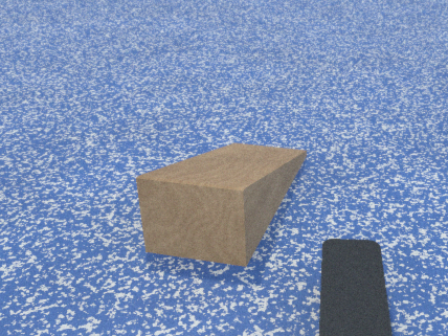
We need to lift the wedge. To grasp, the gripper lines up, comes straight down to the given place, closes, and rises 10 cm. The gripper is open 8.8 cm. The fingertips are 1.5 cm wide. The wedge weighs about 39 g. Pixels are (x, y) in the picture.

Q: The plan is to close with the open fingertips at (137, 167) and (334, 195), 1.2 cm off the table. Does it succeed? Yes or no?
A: Yes
